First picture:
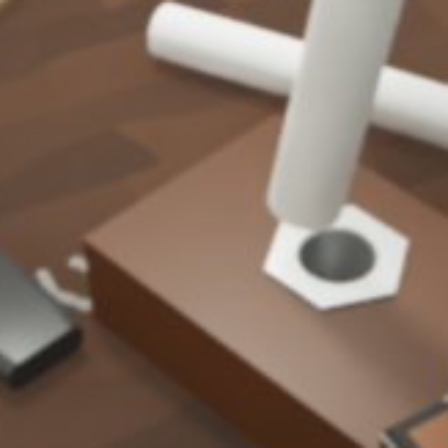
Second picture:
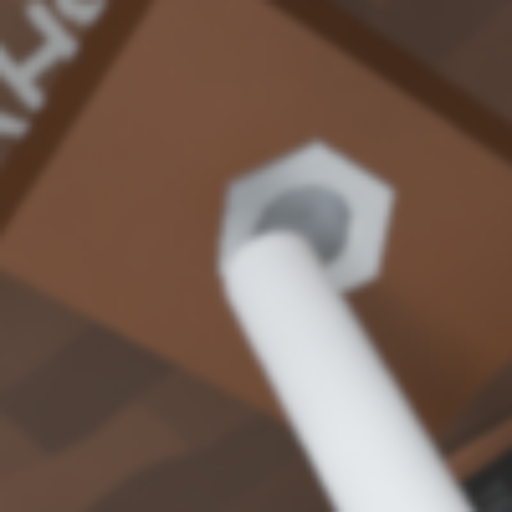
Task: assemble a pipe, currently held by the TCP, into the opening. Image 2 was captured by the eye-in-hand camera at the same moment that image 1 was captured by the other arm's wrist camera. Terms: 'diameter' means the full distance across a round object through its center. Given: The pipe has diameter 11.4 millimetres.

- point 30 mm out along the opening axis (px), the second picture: x=342, y=364
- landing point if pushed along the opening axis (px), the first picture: x=303, y=250

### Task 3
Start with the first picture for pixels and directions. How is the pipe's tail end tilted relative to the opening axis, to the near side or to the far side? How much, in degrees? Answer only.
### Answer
near side, 1°
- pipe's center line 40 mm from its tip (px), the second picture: x=380, y=469
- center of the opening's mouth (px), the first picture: x=337, y=254

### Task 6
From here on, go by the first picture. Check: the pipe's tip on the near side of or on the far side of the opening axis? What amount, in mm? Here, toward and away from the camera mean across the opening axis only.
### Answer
far side, 0.5 mm
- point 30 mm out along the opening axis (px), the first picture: x=348, y=101
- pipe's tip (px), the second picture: x=271, y=275
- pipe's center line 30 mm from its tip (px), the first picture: x=346, y=47
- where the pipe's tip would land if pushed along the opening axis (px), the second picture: x=261, y=235

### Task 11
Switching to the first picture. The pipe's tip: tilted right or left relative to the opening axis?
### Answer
left

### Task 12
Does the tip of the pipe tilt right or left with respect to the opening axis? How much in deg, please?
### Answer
left, 9°
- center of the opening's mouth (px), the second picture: x=304, y=233
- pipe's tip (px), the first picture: x=305, y=203

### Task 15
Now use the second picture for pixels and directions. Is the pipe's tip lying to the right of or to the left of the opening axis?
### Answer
left

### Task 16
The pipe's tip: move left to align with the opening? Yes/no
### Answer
no

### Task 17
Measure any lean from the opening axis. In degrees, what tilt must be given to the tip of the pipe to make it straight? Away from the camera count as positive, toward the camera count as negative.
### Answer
+3°

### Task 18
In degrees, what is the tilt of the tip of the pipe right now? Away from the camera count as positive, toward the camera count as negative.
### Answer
-3°
